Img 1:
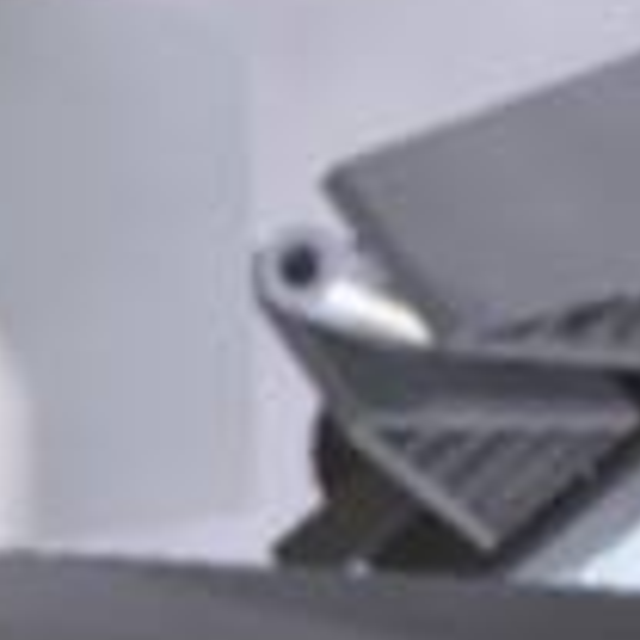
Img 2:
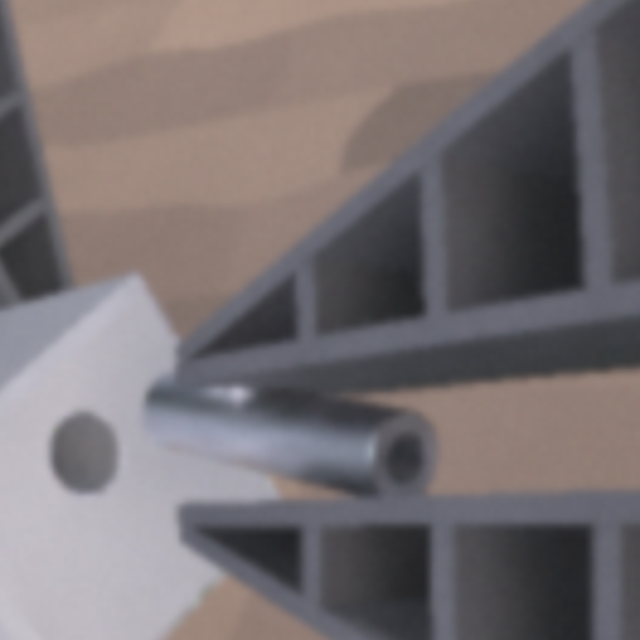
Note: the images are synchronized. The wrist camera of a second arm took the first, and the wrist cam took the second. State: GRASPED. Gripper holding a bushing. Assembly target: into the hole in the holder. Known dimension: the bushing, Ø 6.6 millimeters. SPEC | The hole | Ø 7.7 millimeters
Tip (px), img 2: x=175, y=410
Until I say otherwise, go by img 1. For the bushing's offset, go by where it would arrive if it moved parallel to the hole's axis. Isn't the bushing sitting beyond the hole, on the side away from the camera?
No
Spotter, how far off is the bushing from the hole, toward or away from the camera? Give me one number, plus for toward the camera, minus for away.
+2.9 mm
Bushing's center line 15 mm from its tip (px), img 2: x=289, y=433
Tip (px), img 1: x=299, y=267
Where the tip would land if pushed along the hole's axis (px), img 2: x=76, y=422
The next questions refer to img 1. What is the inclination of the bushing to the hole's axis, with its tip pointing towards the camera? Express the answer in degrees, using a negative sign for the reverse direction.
+7
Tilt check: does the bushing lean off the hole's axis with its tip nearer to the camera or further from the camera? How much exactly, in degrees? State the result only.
7 degrees nearer
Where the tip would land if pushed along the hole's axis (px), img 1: x=185, y=260
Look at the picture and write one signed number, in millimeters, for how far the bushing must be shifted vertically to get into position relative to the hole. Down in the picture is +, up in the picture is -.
+1.0 mm
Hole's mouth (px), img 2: x=87, y=453
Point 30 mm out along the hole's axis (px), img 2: x=298, y=434
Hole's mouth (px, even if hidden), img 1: x=151, y=273
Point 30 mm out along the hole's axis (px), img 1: x=352, y=283
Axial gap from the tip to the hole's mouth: 15.9 mm
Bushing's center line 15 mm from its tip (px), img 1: x=366, y=296
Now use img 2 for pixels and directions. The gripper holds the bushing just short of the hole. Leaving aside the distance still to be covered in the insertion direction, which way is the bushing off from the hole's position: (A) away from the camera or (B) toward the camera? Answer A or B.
B
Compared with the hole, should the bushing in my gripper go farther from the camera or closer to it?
It should go farther from the camera.
